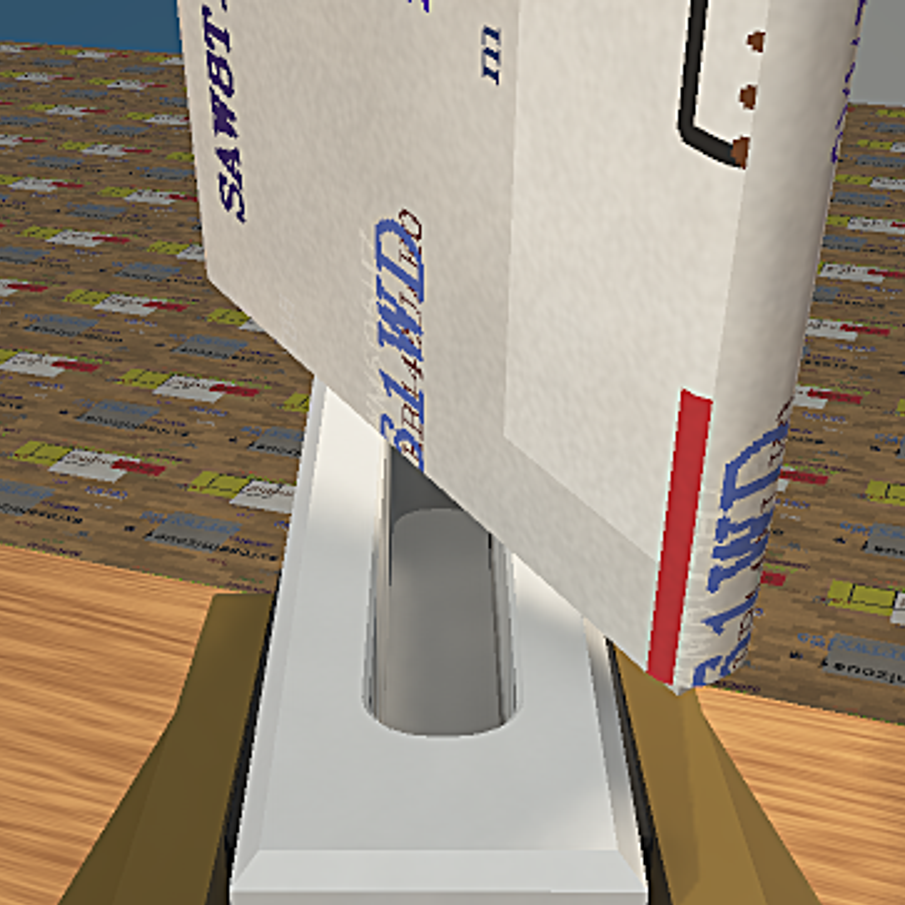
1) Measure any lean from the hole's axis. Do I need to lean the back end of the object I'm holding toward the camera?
No.

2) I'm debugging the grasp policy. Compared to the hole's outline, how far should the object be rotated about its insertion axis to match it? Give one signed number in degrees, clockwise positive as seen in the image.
35°

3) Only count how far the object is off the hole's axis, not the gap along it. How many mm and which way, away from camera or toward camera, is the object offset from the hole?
3.4 mm toward the camera.
